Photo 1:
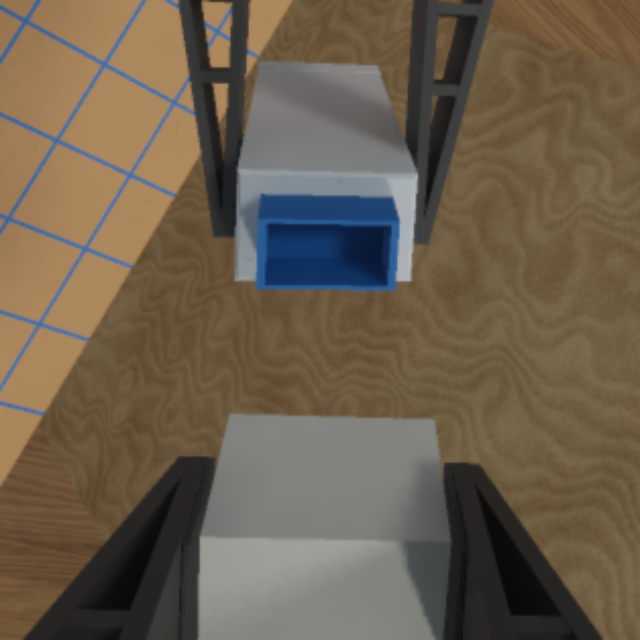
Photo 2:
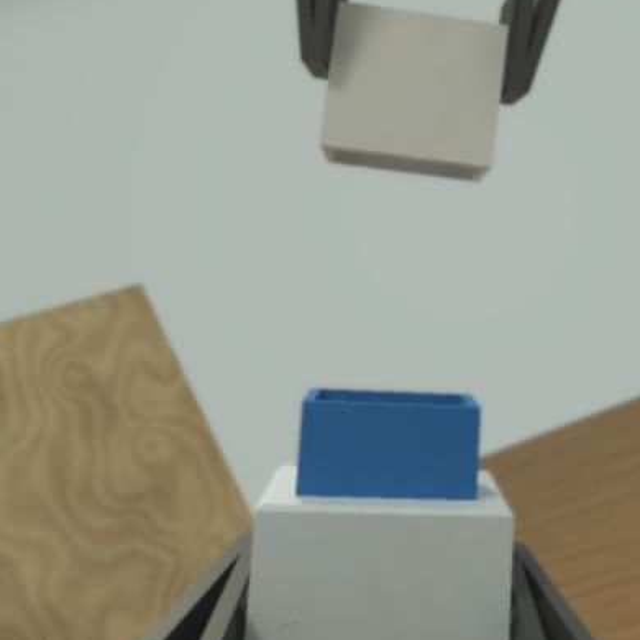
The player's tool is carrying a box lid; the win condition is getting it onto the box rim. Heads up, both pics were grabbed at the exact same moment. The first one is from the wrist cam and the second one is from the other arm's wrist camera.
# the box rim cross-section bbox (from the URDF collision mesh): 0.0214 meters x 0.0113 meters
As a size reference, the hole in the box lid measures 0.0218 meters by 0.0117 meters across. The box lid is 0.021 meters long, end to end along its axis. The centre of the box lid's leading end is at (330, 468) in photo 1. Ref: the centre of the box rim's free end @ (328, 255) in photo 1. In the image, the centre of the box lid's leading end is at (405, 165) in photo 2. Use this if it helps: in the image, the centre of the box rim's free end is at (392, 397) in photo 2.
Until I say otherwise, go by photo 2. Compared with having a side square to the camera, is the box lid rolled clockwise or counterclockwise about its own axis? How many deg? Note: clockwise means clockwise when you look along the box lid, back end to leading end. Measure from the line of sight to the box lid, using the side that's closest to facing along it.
0 degrees
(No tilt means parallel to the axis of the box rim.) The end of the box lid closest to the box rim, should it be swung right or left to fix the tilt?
It should be swung right.
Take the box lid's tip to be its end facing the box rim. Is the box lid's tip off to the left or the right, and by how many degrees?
The left, 4°
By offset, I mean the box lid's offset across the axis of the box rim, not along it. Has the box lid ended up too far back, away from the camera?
Yes
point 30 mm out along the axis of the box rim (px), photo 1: (335, 356)
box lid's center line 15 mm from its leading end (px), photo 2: (417, 69)
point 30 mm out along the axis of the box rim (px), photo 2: (406, 164)
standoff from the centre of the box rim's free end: 32.0 mm
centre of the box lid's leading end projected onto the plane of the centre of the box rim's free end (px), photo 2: (391, 383)
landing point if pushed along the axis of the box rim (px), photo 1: (323, 338)
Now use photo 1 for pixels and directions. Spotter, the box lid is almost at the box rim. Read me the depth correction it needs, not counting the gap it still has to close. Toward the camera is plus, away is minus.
+13.8 mm
